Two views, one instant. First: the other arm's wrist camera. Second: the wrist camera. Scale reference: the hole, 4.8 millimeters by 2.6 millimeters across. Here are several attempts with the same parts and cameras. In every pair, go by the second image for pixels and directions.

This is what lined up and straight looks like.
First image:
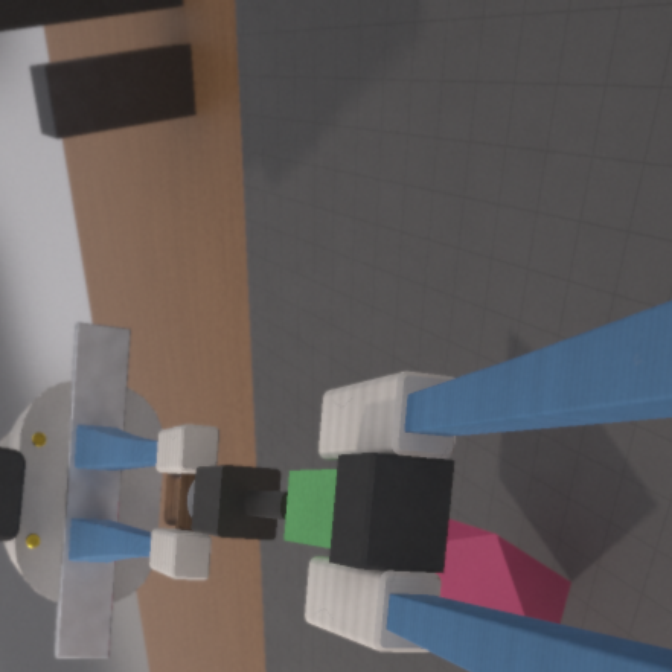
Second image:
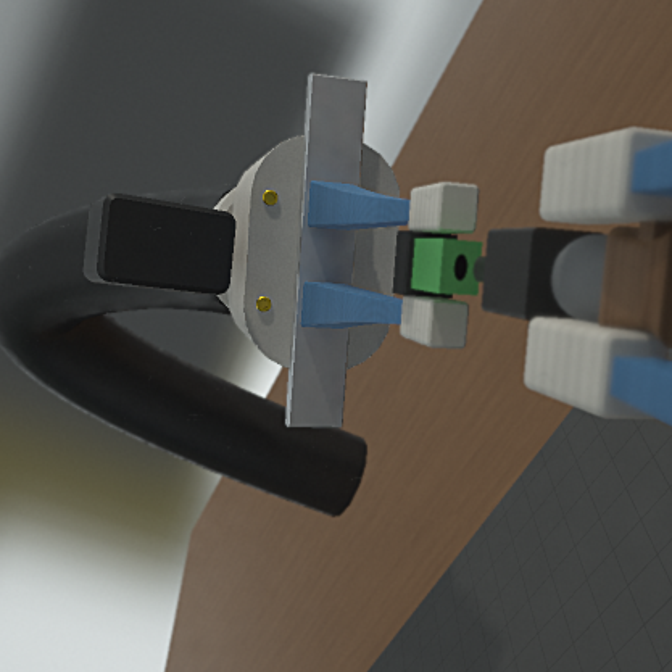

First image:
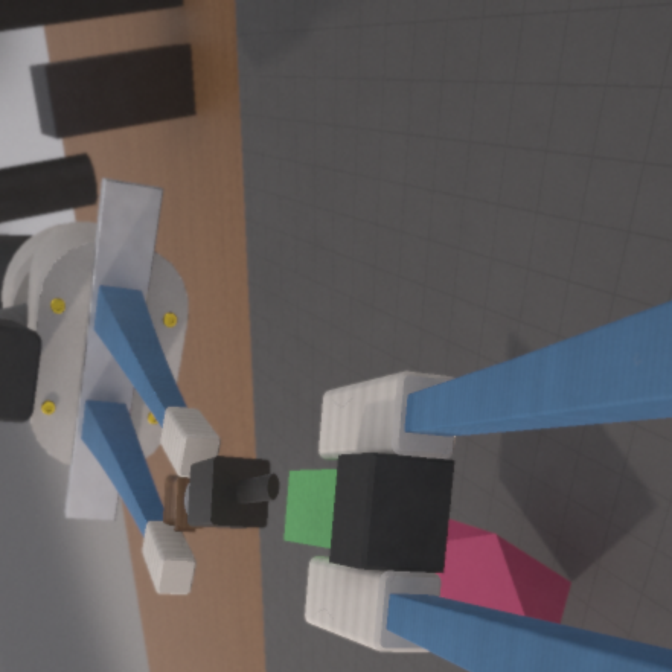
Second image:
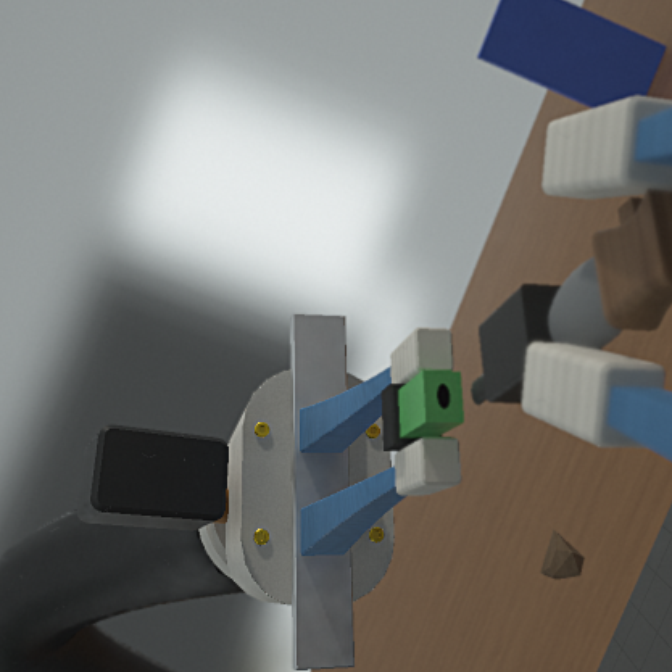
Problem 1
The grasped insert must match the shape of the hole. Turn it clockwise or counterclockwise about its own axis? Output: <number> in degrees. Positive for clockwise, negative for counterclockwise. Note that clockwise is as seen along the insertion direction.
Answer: 0
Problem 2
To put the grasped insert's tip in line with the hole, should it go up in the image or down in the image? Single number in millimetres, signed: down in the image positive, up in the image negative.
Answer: -2.8
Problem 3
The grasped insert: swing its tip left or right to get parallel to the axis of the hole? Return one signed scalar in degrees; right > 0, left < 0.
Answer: +1
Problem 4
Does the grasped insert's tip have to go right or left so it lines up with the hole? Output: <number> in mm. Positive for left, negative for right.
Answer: +0.5
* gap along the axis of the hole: 14.6 mm

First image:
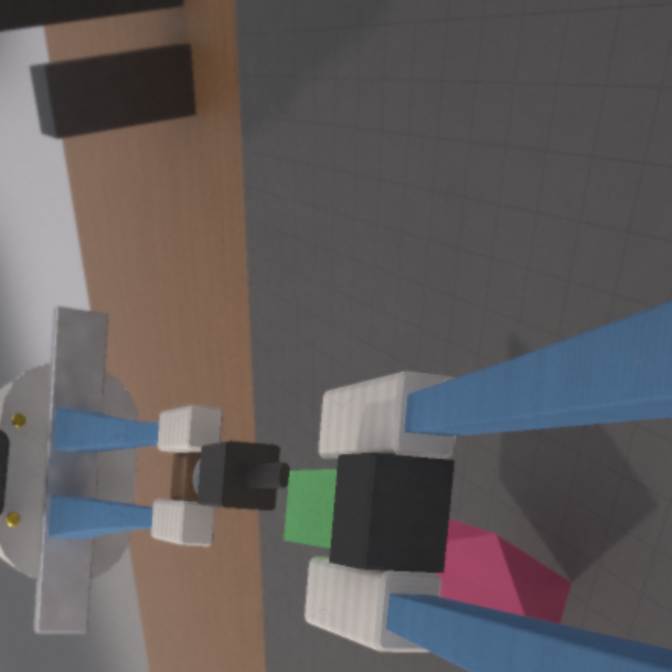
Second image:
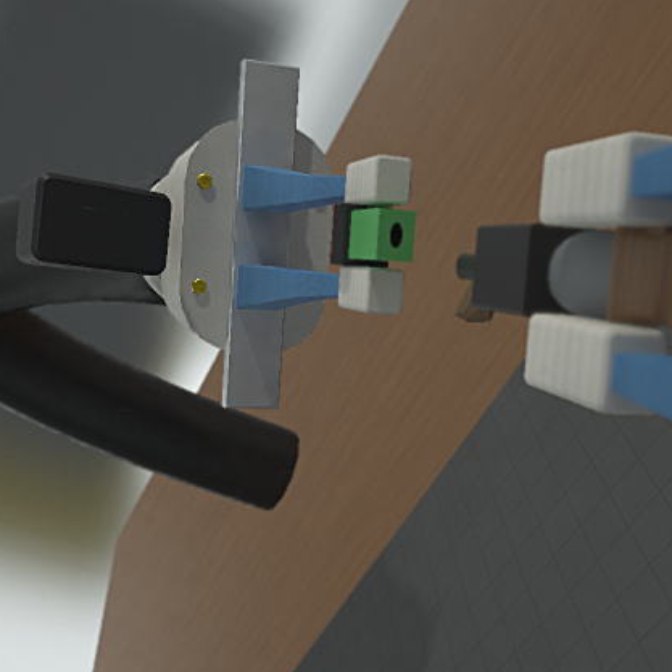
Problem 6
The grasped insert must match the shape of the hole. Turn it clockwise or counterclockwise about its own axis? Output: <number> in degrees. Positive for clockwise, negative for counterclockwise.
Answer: 0
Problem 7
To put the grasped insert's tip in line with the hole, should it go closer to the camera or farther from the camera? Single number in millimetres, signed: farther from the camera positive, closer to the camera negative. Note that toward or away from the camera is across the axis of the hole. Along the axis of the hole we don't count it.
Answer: -4.0
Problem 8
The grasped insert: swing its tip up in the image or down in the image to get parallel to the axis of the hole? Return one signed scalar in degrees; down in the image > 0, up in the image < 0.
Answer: 0
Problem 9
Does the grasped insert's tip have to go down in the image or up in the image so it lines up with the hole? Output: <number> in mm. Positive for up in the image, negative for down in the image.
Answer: +5.1
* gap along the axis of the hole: 19.3 mm

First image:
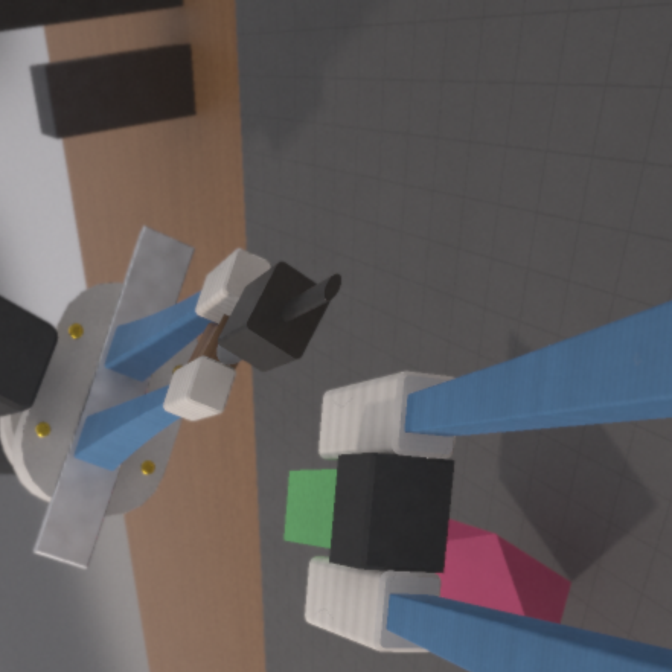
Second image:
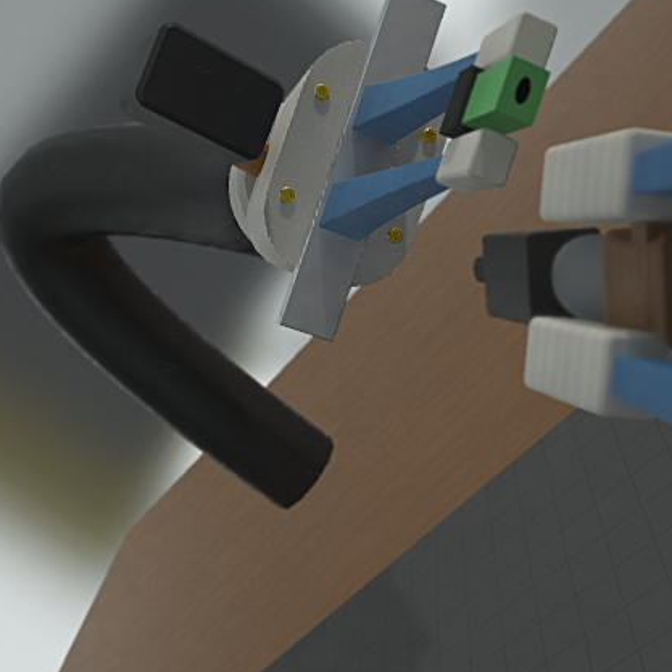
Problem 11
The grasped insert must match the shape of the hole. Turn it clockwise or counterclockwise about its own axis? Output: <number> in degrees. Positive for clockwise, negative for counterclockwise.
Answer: +24
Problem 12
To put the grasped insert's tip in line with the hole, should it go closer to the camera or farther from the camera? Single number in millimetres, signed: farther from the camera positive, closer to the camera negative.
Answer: +14.3
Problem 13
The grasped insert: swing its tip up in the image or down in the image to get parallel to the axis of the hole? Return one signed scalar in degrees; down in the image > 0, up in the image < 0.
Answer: +1
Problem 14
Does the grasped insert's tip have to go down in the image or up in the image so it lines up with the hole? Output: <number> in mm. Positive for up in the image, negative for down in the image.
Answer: +27.4
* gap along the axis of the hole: 2.7 mm
